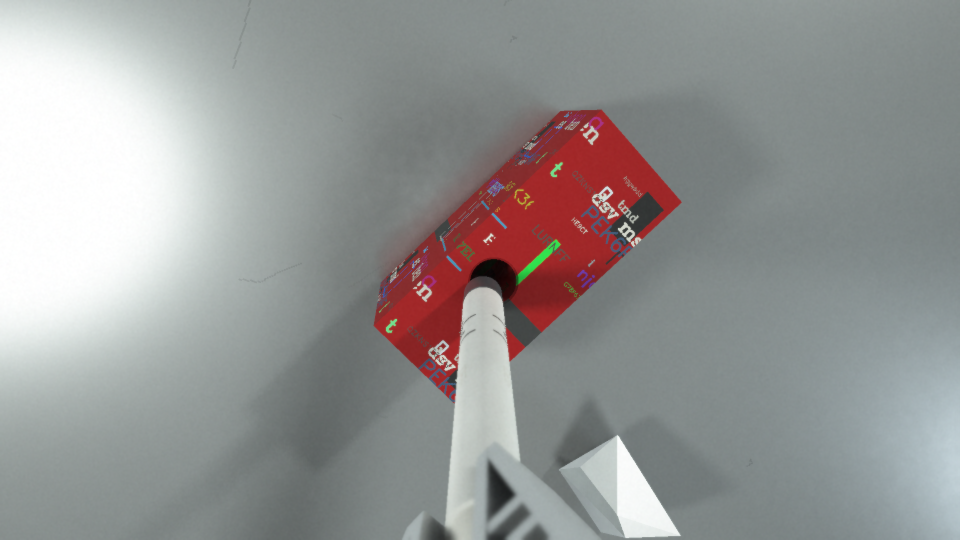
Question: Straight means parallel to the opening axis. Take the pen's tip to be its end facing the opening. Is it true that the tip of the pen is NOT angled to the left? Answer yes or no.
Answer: yes
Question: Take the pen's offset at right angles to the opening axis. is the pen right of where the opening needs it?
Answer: no
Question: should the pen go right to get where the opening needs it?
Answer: yes
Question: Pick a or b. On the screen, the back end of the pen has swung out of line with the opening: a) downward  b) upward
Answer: a
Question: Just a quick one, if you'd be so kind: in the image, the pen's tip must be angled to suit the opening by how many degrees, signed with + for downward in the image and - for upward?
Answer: +2°
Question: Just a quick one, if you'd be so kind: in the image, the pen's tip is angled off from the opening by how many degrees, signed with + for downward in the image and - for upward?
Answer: -2°
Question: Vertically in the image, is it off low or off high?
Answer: Low
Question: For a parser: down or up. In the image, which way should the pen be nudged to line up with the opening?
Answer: up
